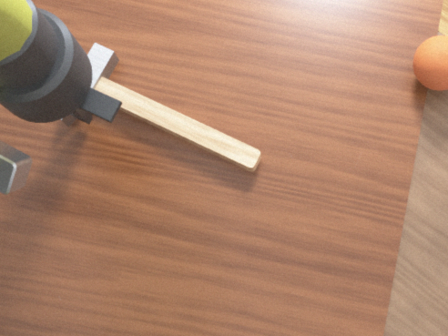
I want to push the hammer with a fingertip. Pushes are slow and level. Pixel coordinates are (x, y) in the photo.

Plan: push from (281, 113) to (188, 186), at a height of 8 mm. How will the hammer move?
It slides, and turns clockwise by about 25° (seen from above).
